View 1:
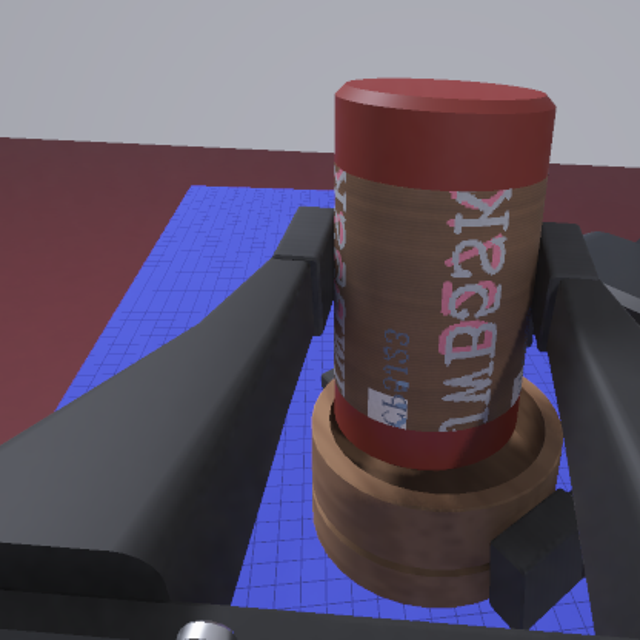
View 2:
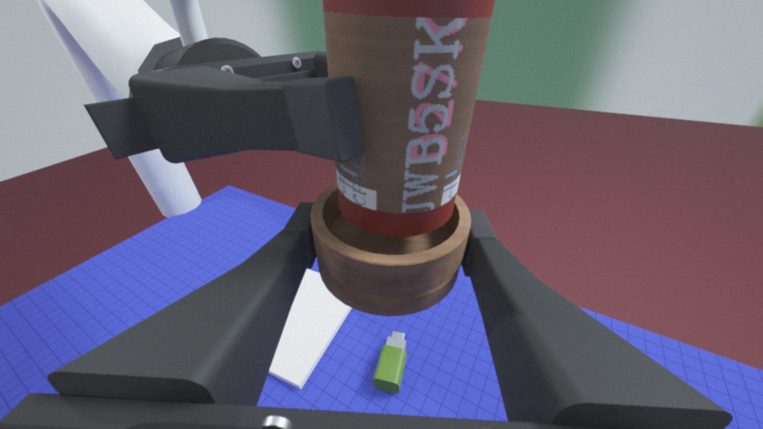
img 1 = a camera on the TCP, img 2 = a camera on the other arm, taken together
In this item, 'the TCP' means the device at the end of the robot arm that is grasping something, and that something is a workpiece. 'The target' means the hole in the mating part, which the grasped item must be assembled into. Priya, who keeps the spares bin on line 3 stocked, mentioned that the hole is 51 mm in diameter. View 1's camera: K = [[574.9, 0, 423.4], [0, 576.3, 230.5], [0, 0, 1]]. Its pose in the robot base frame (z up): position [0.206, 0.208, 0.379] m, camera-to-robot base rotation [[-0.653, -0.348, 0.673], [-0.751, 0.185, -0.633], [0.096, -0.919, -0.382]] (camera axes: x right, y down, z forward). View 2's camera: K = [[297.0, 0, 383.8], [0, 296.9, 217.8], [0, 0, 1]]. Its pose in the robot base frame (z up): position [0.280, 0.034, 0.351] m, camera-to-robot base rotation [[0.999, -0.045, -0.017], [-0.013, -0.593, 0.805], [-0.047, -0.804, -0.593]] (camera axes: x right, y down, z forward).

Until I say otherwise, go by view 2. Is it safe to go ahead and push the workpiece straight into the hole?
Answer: Yes. It's lined up and straight, so slide it straight in.
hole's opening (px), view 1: [437, 412]
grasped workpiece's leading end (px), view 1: [425, 411]
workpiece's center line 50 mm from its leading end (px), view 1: [438, 211]
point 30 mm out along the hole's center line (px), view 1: [445, 298]
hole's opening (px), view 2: [390, 207]
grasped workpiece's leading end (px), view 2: [395, 204]
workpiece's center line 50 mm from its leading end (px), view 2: [404, 56]
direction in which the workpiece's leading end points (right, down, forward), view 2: [-0.03, 0.80, 0.60]
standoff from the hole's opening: 0.2 mm
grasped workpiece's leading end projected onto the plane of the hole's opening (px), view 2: [395, 204]
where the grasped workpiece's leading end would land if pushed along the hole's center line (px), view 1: [425, 412]

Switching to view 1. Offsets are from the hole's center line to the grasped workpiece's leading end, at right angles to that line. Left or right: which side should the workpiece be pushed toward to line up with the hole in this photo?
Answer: right

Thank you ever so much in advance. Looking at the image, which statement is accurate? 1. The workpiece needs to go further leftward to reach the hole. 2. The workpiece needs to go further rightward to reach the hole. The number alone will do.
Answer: 2
